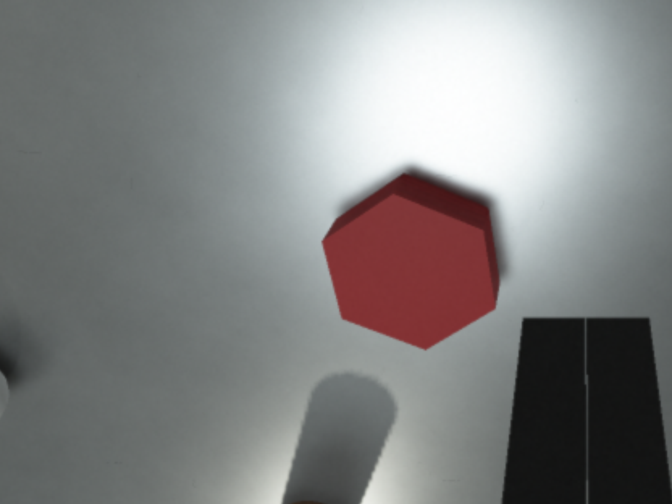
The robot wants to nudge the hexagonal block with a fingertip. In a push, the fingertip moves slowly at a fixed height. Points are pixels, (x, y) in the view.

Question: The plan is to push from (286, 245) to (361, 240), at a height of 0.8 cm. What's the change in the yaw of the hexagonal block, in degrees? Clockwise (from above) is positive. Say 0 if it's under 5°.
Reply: 10
